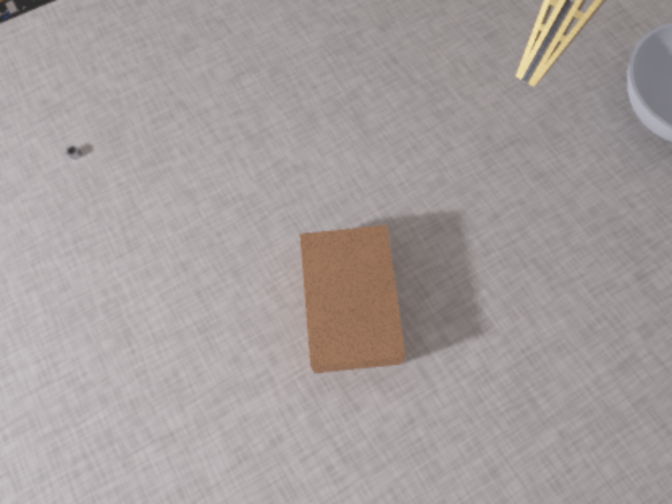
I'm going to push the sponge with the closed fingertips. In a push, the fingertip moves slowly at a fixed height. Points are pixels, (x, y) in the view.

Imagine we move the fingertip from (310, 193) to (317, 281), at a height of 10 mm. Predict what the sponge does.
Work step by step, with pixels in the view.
In the view, it goes mostly down.
The center of mass is at (350, 299).
The push's line passes left of the center of mass.
Pushing down, left of the center of mass, turns it counterclockwise.
Answer: It slides, and turns counterclockwise by about 15° (seen from above).
